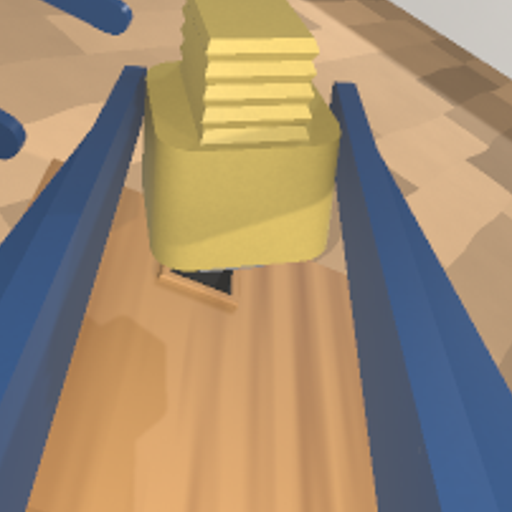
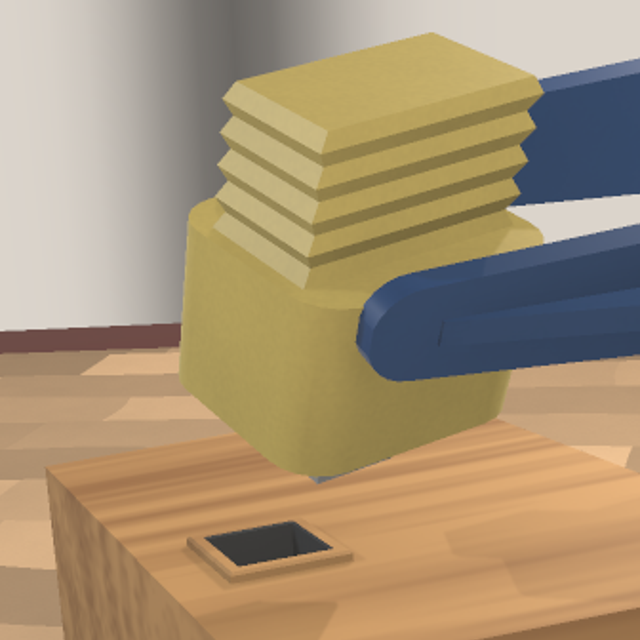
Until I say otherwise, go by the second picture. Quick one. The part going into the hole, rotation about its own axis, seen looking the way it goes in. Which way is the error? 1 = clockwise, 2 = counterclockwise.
2
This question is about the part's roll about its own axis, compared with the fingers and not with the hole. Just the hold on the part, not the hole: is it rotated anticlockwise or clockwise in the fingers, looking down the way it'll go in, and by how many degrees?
Anticlockwise, 13°
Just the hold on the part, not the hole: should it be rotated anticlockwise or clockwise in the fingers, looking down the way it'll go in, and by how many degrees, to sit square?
Clockwise, 13°
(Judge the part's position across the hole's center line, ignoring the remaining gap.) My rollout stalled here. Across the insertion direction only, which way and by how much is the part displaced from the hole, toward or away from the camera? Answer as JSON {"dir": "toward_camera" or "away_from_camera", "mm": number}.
{"dir": "away_from_camera", "mm": 4.1}
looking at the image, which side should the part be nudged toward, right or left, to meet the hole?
left
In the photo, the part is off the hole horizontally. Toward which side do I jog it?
The left side
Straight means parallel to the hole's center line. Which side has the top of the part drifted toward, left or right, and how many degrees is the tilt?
Right, 8°
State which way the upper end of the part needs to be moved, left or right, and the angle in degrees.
Left, 8 degrees
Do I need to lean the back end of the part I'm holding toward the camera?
No.
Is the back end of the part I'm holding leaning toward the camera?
Yes.
